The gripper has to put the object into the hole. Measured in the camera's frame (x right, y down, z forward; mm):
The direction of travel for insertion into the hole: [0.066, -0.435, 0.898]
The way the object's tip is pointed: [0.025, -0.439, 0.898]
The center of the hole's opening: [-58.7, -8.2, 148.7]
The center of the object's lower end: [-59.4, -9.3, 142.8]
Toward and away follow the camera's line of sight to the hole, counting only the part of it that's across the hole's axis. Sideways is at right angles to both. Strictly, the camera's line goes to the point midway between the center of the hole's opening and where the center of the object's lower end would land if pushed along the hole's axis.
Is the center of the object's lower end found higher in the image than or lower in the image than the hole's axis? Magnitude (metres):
Higher, 0.0030 m

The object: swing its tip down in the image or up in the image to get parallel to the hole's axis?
Down

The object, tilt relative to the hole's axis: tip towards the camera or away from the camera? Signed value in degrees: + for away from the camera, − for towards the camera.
2
